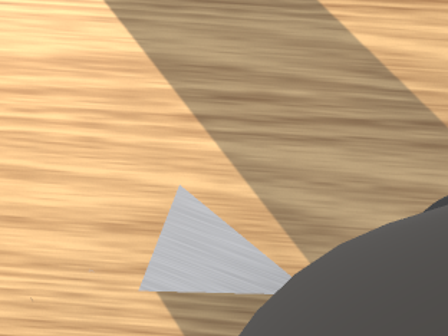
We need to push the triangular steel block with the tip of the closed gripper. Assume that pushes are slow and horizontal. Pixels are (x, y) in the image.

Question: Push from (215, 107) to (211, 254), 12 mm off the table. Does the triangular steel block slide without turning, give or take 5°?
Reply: No.
